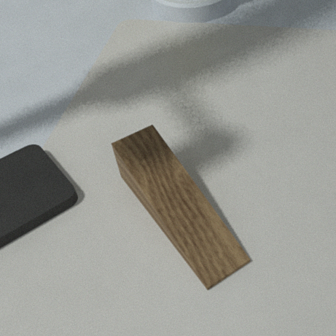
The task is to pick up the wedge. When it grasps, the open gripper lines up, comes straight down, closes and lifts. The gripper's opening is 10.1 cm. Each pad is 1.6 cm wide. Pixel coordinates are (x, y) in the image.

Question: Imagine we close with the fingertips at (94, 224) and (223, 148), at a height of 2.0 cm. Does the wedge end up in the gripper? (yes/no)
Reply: yes
